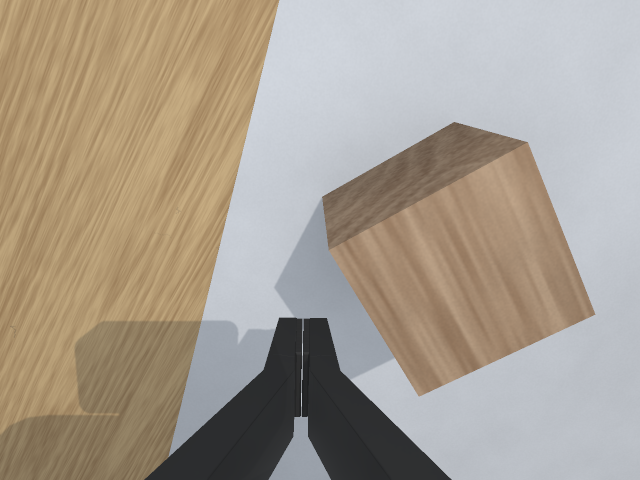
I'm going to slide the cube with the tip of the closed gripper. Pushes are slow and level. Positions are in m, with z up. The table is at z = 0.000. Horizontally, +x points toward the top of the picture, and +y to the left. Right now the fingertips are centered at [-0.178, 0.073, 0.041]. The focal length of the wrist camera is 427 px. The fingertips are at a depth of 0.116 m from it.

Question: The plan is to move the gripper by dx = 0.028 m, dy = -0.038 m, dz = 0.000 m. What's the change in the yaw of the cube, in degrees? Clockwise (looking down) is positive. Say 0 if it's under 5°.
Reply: 32

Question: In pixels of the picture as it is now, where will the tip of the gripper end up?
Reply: [452, 251]

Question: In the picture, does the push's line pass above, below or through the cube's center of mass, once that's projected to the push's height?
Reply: Above it

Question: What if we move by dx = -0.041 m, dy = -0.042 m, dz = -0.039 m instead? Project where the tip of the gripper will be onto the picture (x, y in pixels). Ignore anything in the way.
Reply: [412, 376]

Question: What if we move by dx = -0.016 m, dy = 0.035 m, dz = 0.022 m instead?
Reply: [152, 461]
